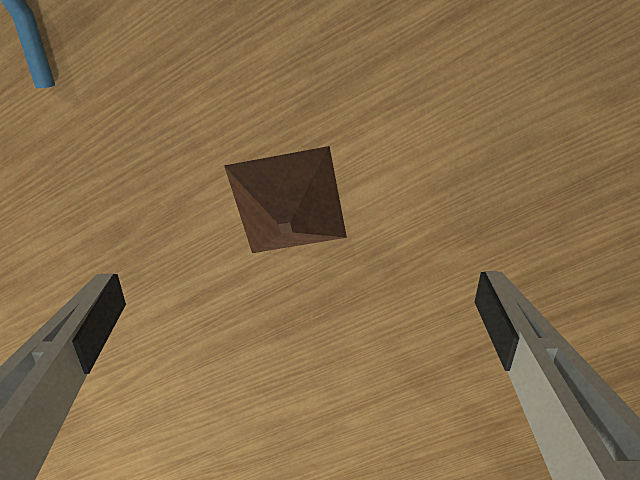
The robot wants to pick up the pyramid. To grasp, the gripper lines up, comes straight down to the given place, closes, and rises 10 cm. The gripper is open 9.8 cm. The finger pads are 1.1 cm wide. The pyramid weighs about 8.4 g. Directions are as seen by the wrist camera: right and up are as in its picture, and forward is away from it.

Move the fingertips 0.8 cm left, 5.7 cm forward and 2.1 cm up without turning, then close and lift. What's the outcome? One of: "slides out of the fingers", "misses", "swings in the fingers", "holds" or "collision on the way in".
slides out of the fingers

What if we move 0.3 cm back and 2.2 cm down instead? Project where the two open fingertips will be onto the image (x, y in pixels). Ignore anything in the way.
(118, 371) and (480, 369)

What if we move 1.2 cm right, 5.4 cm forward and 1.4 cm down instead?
(210, 312) and (462, 310)

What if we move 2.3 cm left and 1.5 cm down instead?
(39, 343) and (394, 340)
